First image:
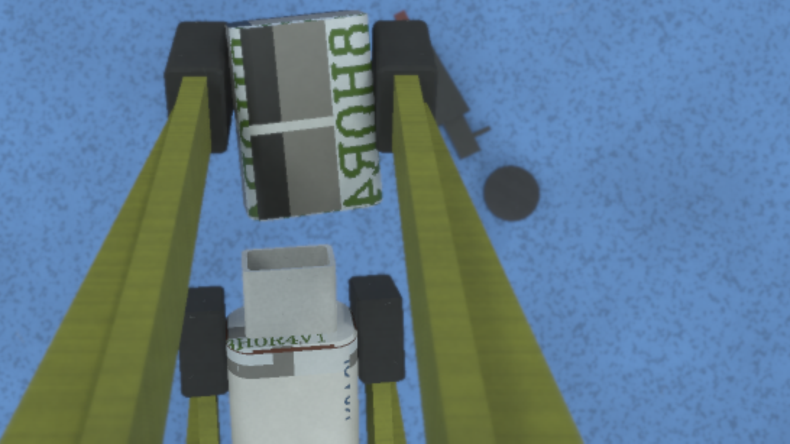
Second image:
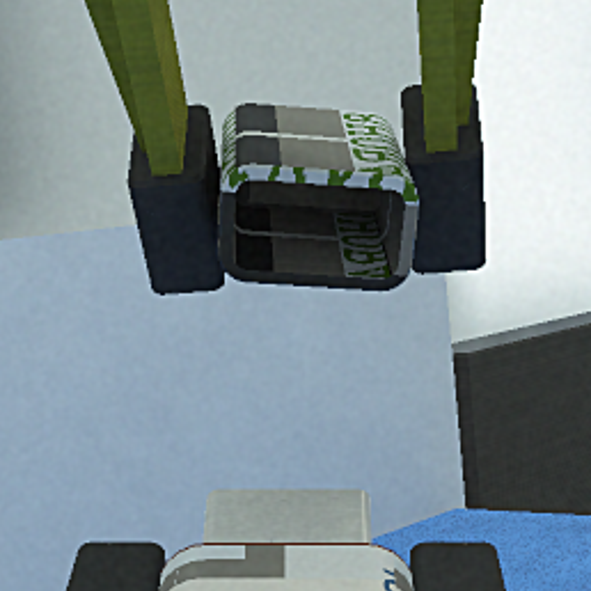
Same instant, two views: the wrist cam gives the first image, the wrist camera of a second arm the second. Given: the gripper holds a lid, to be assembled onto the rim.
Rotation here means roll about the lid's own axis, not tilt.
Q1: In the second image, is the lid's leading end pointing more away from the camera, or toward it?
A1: toward
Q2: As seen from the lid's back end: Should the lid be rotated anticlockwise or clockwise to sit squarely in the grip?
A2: clockwise
